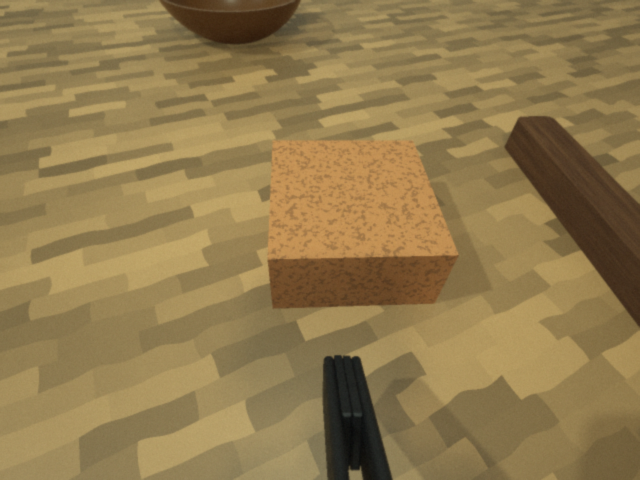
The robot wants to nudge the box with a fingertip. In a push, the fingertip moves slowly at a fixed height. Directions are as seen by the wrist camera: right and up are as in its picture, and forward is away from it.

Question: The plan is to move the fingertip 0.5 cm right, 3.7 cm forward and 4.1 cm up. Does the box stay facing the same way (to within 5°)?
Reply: Yes
